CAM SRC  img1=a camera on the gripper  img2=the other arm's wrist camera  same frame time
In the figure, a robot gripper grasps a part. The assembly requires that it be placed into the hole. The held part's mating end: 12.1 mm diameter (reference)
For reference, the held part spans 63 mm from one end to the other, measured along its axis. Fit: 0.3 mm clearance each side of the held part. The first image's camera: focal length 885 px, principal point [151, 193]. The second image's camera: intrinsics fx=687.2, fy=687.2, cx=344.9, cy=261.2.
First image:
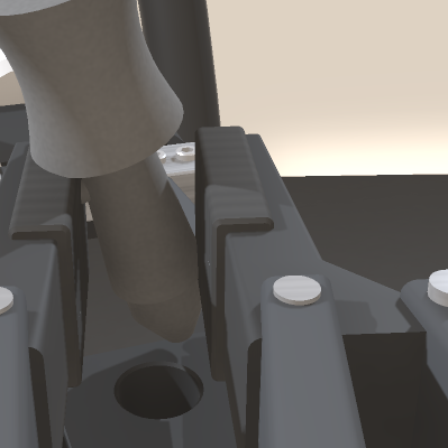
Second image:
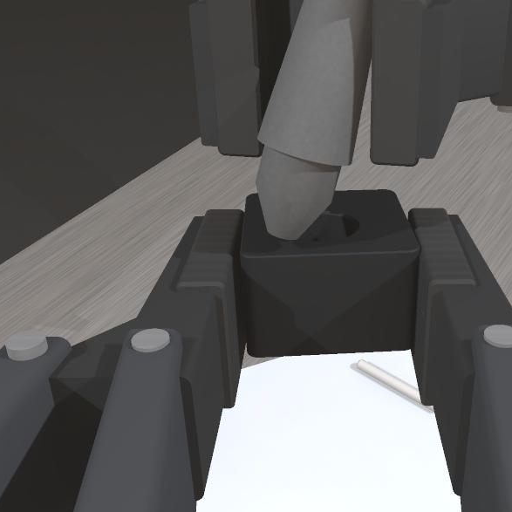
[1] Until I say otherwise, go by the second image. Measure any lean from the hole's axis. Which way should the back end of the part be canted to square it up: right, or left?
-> It should be canted left.
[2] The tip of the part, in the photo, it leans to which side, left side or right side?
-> left
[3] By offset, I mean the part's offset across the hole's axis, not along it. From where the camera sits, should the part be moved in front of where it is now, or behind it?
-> behind
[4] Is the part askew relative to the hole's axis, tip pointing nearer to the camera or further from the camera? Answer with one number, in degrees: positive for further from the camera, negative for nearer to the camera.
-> -6
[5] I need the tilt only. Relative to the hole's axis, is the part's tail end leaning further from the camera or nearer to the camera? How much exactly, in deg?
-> further, 6°
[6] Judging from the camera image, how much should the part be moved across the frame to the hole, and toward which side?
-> 6 mm toward the right
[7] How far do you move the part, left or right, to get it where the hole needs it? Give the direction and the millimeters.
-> 6 mm right
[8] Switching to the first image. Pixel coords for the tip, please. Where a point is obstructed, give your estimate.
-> [178, 331]
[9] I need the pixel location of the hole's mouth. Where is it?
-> [158, 388]
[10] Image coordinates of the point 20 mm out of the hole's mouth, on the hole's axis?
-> [155, 276]
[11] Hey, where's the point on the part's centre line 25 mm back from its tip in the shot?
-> [136, 213]
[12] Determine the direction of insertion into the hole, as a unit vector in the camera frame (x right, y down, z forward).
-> [0.03, 0.89, 0.45]
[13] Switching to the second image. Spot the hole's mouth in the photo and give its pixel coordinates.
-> [320, 225]
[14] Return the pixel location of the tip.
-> [282, 233]
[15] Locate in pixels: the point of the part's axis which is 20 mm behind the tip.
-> [315, 109]
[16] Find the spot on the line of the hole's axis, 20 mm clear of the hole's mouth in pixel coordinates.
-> [318, 110]
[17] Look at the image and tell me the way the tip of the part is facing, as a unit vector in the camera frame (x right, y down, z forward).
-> [-0.27, 0.91, 0.31]
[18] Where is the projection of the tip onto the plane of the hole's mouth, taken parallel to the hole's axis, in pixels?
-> [283, 249]
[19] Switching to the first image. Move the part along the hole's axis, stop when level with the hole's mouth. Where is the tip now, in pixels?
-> [179, 344]
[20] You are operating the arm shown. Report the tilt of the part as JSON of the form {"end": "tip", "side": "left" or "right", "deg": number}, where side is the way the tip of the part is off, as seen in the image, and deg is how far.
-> {"end": "tip", "side": "right", "deg": 14}
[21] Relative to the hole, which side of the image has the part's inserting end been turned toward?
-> Right
